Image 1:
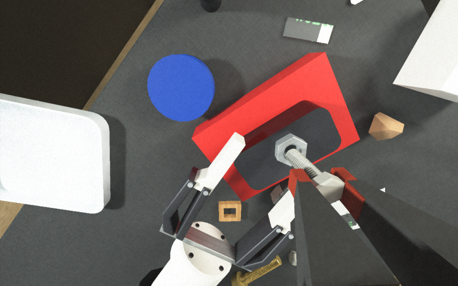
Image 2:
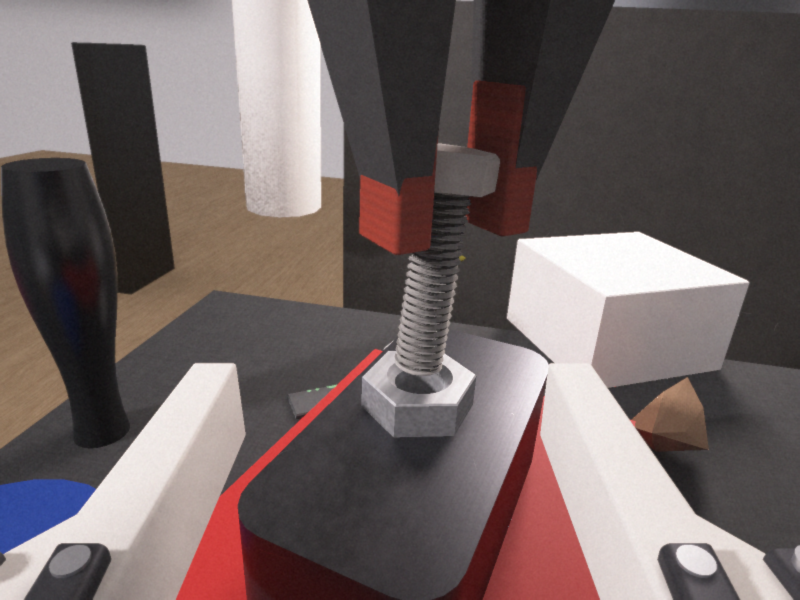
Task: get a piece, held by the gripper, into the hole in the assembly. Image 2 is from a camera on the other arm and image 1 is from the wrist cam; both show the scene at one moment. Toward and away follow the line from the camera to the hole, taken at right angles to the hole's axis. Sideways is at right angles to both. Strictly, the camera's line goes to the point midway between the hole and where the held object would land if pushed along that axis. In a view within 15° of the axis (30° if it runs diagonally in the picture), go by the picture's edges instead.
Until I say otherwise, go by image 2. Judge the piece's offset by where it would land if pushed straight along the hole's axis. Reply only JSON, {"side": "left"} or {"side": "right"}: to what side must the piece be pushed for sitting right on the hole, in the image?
{"side": "right"}
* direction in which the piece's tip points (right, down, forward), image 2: [-0.13, 0.93, 0.35]
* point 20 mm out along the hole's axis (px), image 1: (300, 164)
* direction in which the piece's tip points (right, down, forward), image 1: [-0.13, -0.39, 0.91]
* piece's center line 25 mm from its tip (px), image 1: (307, 170)
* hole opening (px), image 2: (420, 375)
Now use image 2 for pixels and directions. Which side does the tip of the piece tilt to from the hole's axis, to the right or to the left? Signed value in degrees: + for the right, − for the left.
-5
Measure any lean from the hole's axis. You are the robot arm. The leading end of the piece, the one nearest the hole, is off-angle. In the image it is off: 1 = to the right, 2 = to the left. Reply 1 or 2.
2
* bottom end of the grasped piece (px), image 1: (292, 154)
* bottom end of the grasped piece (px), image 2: (417, 364)
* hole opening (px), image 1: (292, 152)
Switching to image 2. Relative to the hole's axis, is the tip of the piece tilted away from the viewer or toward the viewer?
toward
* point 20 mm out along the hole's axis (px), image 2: (425, 302)
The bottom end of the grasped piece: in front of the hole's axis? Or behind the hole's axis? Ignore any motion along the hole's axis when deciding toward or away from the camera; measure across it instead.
in front
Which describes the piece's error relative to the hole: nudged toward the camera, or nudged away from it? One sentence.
It's nudged toward the camera.
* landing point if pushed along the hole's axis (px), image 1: (290, 152)
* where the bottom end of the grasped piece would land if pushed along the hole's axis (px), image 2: (417, 377)
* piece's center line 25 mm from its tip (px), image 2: (433, 267)
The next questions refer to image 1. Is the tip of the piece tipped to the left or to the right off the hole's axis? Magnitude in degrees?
5° left
